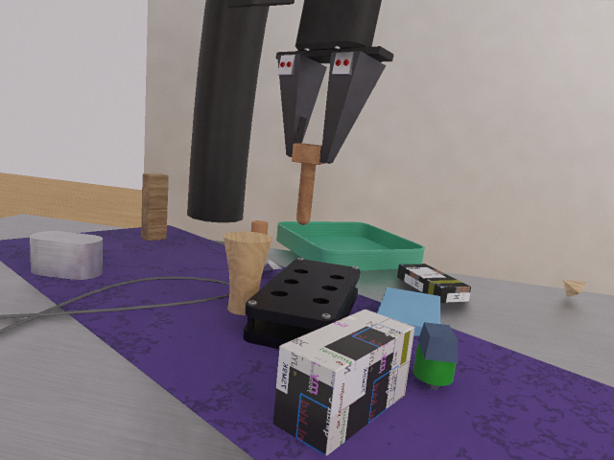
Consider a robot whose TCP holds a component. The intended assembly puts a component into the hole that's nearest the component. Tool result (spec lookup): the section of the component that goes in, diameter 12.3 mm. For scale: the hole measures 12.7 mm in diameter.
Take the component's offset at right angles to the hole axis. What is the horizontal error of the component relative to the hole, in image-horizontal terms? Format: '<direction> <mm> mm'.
left 2.6 mm

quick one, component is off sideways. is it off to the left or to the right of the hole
to the left

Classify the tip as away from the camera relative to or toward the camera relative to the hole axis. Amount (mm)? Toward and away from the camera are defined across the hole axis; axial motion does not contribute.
Can't tell exactly from this view: somewhere between 1.0 mm toward and 12.0 mm away. A closer look or another angle would help.

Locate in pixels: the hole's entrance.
[301, 271]

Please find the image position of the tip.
[302, 224]

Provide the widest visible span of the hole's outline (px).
14 px

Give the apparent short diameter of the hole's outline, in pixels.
4 px

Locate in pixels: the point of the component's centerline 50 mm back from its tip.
[308, 167]

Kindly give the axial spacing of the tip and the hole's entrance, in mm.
40.8 mm

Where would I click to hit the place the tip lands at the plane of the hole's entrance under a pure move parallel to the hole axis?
[298, 269]

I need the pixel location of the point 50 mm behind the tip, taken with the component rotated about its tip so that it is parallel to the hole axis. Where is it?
[308, 167]
